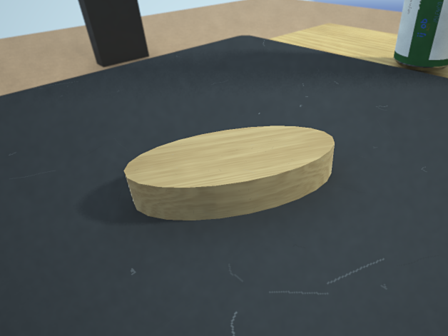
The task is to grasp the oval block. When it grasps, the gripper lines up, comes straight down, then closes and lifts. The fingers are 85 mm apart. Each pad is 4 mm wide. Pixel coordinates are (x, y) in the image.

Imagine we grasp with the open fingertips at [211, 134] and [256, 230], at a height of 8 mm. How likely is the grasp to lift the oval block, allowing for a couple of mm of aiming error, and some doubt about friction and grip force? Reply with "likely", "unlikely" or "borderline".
likely
